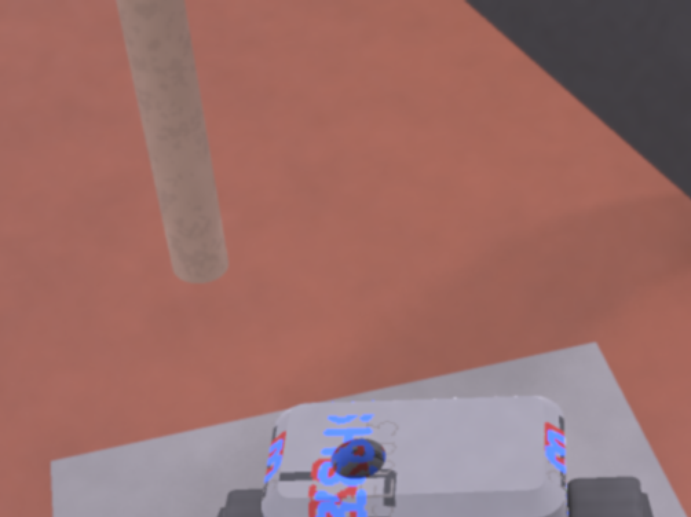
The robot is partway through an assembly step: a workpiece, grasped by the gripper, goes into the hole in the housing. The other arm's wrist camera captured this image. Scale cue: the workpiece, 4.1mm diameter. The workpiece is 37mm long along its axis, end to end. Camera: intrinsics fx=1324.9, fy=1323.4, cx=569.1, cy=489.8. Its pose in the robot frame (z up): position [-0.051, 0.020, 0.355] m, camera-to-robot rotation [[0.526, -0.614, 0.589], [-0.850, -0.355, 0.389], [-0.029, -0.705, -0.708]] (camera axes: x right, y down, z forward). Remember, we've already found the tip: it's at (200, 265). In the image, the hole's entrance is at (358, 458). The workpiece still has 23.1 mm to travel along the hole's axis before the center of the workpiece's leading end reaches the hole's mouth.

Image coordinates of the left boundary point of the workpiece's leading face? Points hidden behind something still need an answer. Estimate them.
(172, 269)
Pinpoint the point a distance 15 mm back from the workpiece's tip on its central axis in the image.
(168, 94)
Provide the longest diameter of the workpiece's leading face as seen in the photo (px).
56
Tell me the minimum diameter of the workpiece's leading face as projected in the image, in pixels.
36
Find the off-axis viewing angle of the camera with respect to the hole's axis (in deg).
43
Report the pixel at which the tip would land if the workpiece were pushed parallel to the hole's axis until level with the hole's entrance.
(261, 466)
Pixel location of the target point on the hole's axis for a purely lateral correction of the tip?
(314, 256)
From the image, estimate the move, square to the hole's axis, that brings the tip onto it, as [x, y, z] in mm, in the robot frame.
[5.2, -6.9, 0.0]
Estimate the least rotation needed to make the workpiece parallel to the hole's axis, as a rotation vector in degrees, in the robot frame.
[-5, -2, 0]
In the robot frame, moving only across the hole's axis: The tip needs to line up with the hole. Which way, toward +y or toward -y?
-y
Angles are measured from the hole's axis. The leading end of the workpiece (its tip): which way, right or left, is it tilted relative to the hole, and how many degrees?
Left, 5°
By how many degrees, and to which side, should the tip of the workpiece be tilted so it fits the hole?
5° to the right
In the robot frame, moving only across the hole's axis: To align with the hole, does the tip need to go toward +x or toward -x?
+x
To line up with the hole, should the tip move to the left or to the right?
Right
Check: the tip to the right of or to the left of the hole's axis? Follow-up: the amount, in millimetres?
8.4 mm left
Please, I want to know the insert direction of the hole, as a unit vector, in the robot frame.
[0.06, 0.04, -1.00]
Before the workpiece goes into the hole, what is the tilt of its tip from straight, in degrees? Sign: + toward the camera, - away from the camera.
-3°
